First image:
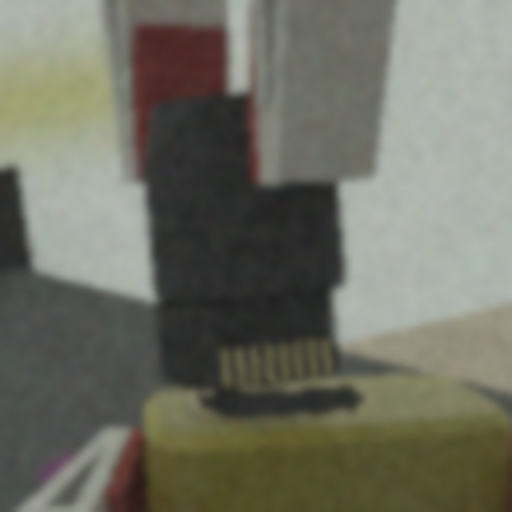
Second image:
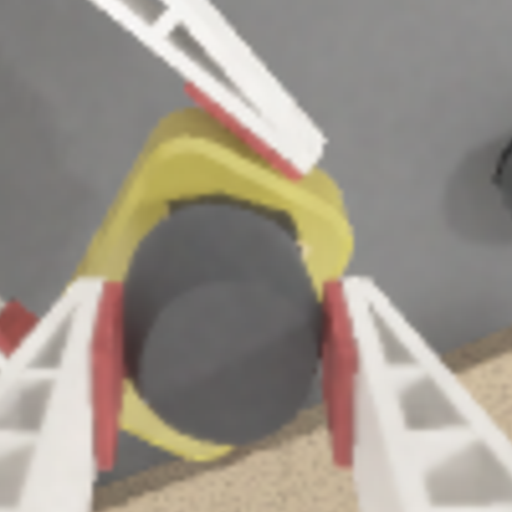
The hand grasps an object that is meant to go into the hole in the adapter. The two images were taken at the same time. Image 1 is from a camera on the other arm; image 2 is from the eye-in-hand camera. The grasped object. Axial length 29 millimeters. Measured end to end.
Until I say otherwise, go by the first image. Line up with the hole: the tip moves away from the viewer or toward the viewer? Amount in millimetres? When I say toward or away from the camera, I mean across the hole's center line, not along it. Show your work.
The first image: tip at (258,377), hole at (283,401)
The second image: tip at (209,266), hole at (214,285)
Let g be the gap along the axis, d the offset away from the first image's camera, and s the offset to the right in the first image
s ≈ -2.6 mm
In the first image it looks 2.6 mm out along the axis: 0.98 g + 0.21 d = 2.6
In the second image it looks -0.6 mm across the axis (right is positive): 0.82 d - 0.57 s = -0.6
Solving: g = 3.2 mm, d = -2.5 mm
So: Away, 2.5 mm

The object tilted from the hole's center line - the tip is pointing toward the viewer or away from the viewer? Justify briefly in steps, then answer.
If it were straight, the object would be seen about 79° from end-on
It's seen about 82° from end-on
Its back end leans 82 - 79 = 3° away from the viewer, so its tip points toward the viewer
So: Toward

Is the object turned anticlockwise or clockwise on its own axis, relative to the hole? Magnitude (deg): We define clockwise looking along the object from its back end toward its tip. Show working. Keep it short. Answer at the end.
Across its tip, its midline runs from (176,388) to (336,367)
Matched to the hole, that would run from (174,386) to (340,369)
So it's rolled about 11° anticlockwise
So: Anticlockwise, 11°

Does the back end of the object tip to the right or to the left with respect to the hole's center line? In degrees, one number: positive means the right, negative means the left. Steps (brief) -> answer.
Tip at (258,377)
20 mm back along its center line: (240,186)
If it were straight, that would be at (252,186)
The difference has a component of 11.3 px to the left
At about 9.69 px/mm, that's 11.3 / 9.69 = 1.2 mm
Its back end leans asin(1.2 / 20) = 3° that way, so its tip points to the right
So: -3
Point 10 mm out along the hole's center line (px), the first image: (280,309)
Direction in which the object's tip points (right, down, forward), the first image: [0.09, 0.99, 0.06]
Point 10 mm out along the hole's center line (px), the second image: (213,317)
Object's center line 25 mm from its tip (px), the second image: (225,349)
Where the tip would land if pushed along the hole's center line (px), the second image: (209,256)
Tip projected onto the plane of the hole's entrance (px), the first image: (259,407)

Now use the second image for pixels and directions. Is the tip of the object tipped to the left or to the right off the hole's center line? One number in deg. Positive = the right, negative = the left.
-4

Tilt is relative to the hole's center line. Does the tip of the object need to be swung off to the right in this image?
Yes.
